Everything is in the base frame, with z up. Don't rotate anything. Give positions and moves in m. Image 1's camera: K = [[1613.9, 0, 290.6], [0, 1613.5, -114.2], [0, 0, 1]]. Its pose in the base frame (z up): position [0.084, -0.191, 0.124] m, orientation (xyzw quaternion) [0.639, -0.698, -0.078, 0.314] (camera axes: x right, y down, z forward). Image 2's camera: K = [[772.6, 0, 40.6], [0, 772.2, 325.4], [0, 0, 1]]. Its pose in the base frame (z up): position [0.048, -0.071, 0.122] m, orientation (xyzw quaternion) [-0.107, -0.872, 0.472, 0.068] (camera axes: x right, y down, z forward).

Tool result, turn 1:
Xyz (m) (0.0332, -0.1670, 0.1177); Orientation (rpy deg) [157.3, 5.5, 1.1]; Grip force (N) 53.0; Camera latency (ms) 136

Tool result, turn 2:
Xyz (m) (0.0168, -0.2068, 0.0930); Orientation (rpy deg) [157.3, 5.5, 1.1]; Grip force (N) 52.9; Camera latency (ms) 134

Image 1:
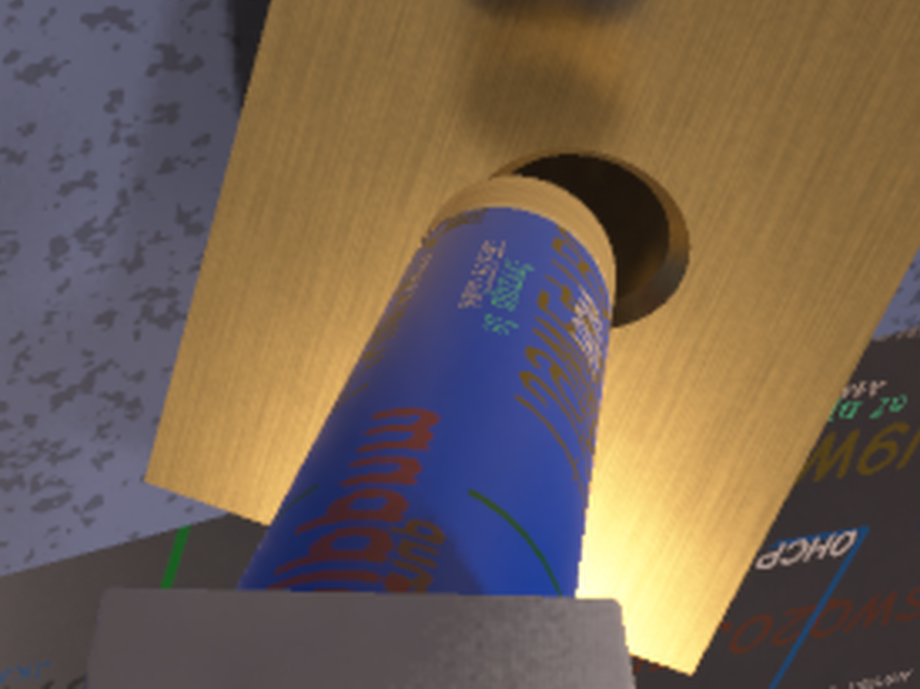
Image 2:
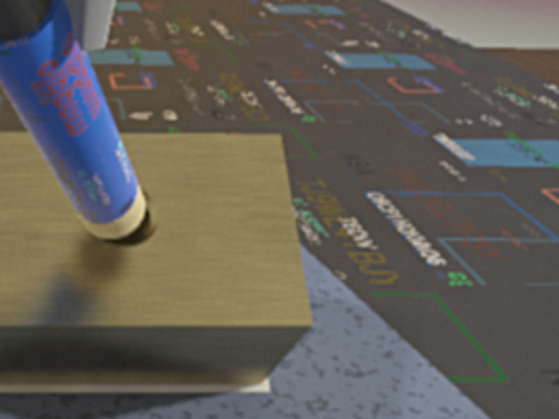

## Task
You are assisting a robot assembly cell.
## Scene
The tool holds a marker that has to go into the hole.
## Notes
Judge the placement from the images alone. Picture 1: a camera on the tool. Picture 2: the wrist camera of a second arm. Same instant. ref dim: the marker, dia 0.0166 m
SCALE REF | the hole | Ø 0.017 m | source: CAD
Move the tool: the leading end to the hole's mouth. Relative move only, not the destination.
(-0.0062, -0.0098, -0.0064)

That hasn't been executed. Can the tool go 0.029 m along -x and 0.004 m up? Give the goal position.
(-0.0122, -0.2068, 0.0970)

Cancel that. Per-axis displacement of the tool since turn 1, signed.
(-0.0164, -0.0398, -0.0247)

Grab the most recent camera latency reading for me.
134 ms
